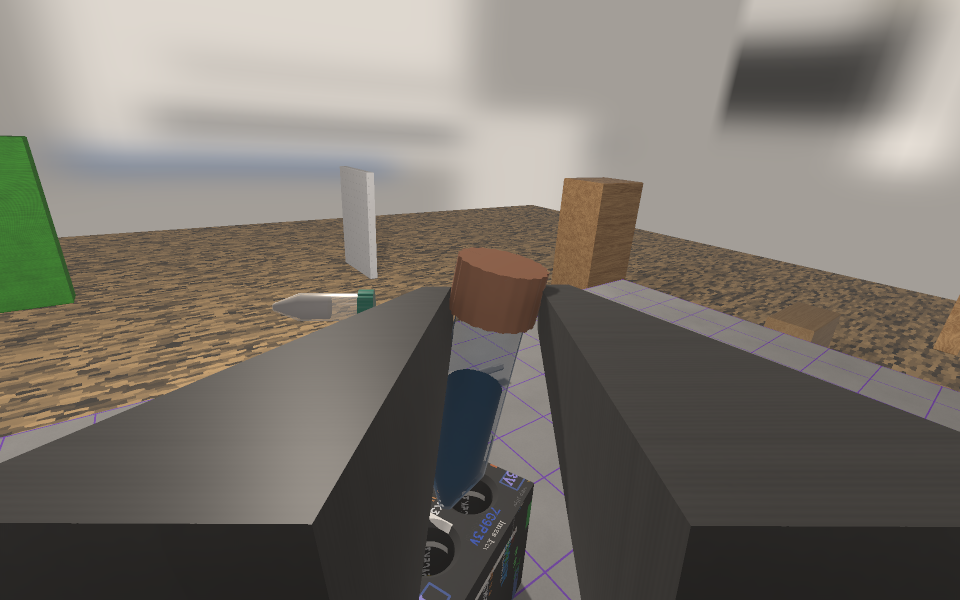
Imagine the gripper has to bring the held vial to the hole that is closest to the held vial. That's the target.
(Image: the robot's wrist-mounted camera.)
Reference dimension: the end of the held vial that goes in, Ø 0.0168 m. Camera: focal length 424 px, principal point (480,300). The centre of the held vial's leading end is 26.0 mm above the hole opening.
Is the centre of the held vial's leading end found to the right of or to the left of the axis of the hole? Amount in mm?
5.1 mm right
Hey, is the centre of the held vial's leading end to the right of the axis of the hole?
yes
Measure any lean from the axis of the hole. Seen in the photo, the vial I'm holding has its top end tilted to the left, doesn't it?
No
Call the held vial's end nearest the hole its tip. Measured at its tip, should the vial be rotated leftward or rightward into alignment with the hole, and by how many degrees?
Rightward, 9°
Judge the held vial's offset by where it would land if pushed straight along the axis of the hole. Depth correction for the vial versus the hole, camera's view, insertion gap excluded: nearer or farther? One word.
farther
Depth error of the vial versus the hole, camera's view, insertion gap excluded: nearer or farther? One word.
nearer
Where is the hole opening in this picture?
(428,546)
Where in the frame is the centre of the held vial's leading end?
(446,503)
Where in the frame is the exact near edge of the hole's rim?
(427,571)
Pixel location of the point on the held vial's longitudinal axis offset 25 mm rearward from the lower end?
(462,434)
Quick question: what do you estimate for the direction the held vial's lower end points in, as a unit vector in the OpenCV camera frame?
[-0.21, 0.91, 0.36]
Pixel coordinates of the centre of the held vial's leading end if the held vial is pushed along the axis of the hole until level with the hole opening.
(443,566)
